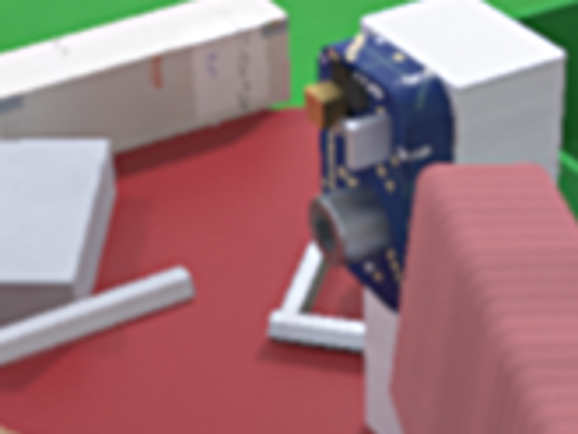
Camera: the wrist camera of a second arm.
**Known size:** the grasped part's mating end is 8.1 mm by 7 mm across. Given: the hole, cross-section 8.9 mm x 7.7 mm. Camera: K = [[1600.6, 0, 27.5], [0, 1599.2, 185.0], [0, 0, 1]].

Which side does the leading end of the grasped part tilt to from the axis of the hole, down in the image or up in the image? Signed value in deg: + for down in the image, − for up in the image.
-1

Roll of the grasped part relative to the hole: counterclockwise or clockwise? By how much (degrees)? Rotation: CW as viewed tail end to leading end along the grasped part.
Hard to tell from this view: probably between 36° clockwise and 7° counterclockwise. A closer look or another angle would help.

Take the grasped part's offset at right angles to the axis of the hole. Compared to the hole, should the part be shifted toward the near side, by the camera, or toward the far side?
Toward the near side, 15 mm.

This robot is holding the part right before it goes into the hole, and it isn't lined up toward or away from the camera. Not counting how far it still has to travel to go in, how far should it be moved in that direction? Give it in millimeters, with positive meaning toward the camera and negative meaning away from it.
+15 mm

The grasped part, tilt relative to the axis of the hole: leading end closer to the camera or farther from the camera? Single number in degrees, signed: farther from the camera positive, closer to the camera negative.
-2

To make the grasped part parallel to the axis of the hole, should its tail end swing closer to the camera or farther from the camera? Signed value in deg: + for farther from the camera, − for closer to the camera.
-2

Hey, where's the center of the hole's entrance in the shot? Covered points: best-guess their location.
x=324, y=232

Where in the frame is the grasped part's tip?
x=188, y=284

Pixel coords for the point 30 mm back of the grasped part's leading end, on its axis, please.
x=56, y=331

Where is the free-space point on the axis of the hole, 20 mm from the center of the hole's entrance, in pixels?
x=237, y=261

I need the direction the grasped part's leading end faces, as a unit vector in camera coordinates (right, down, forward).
[0.93, -0.30, 0.21]

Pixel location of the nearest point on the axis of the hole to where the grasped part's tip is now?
x=208, y=270

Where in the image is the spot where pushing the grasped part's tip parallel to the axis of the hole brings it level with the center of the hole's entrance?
x=300, y=248

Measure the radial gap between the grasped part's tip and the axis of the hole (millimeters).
15 mm
